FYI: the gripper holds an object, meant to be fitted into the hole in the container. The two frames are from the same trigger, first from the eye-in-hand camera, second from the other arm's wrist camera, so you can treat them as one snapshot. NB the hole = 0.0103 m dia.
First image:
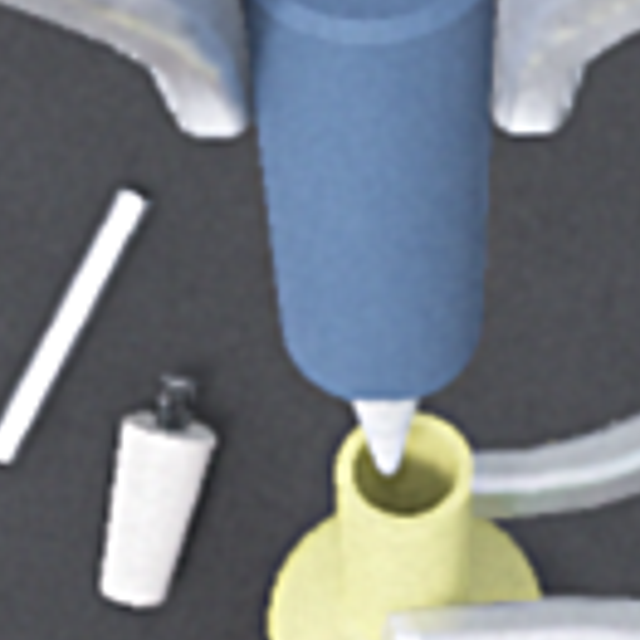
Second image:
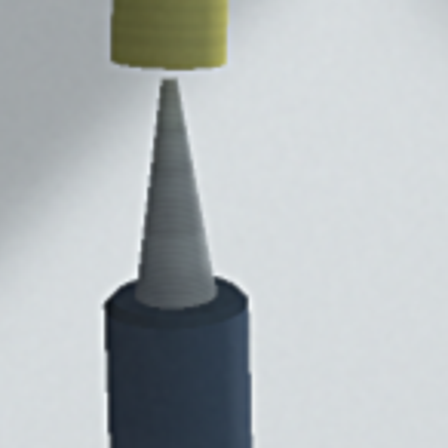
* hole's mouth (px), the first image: [405, 470]
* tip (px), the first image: [388, 462]
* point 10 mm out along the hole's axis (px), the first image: [404, 412]
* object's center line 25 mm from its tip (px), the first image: [382, 320]
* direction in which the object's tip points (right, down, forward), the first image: [-0.03, 0.57, 0.82]
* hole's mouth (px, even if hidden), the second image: [168, 61]
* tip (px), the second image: [169, 78]
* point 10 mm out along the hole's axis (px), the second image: [165, 151]
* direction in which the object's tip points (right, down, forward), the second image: [-0.03, -1.00, -0.09]
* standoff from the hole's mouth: 2.1 mm
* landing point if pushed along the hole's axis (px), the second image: [169, 59]
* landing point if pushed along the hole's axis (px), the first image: [388, 474]
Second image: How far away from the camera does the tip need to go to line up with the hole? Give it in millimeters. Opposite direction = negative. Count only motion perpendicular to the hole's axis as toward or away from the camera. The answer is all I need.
-1.6
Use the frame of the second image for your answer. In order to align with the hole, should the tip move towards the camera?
yes
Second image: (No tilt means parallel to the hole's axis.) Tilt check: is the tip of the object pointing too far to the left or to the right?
left
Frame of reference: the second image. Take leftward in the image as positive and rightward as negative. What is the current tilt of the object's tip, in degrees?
3°
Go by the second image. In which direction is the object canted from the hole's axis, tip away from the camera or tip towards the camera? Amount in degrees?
1° towards
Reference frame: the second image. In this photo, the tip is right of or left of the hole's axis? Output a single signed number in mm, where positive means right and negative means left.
+0.2
